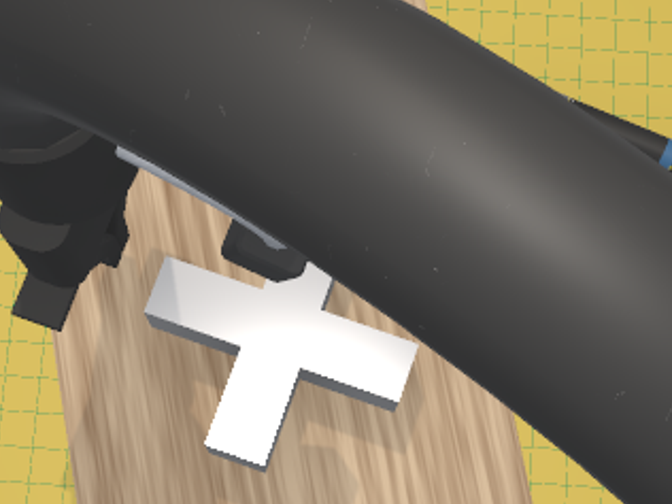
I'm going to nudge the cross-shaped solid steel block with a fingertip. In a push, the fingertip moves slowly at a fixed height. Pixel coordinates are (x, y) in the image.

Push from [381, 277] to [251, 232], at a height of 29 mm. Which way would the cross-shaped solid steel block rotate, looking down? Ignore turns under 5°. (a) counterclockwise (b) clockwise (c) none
a
